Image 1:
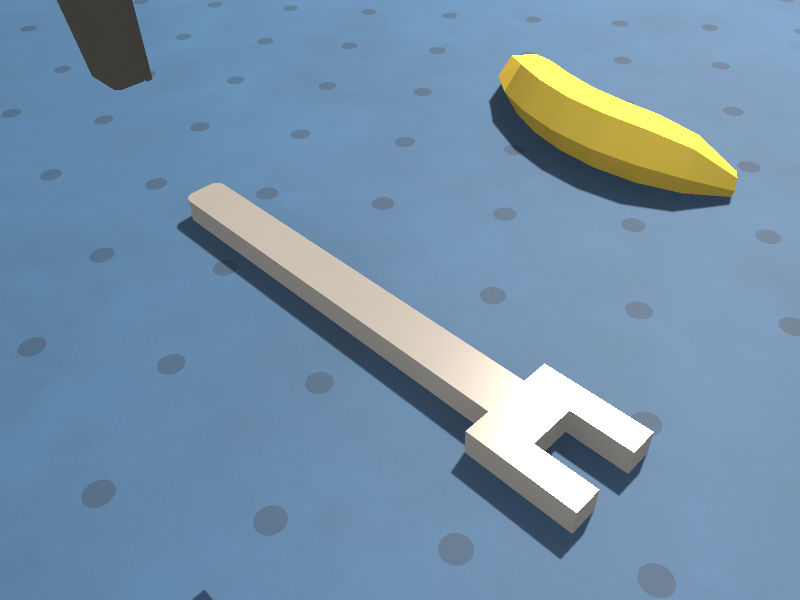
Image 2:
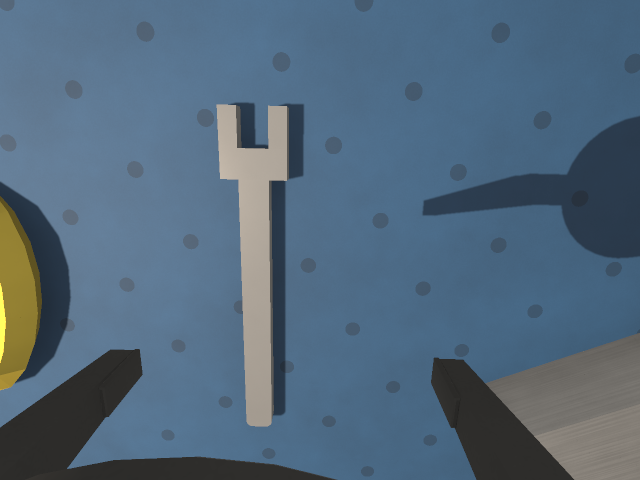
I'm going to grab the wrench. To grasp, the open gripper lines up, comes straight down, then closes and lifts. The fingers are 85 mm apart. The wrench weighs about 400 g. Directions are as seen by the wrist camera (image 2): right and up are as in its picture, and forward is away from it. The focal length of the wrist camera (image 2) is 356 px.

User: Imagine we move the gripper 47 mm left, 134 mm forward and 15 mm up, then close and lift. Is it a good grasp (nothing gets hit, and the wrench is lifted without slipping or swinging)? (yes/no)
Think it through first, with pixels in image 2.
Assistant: Open fingertips: [171, 270] and [297, 273]
Their height above the table: 4 mm
Way in: clear.
The fingers overlap it by 7 mm from their tips.
Width at the pads: 18 mm
Once gripped, the pads press on it head-on.
Weight: about 400 g
Center of mass: [257, 267], 4 mm horizontally from the middle of where it's gripped
The pads can hold that.
Answer: yes

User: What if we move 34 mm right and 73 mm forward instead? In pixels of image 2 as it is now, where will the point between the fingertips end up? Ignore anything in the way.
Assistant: [368, 314]

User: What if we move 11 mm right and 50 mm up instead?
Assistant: [323, 195]

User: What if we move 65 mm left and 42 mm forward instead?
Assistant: [139, 329]
